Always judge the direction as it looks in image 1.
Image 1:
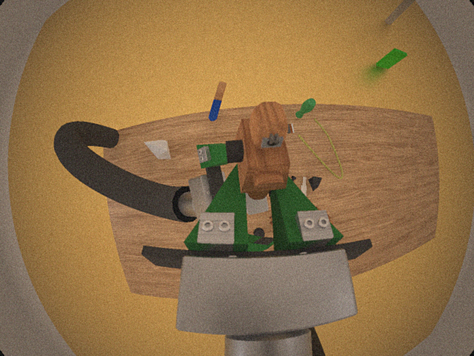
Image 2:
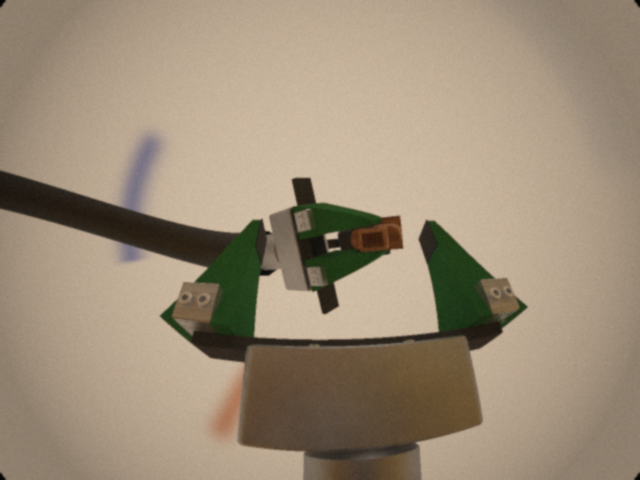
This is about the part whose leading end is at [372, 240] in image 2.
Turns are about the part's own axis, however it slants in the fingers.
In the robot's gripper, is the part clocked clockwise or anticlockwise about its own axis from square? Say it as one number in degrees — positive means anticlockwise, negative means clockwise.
6
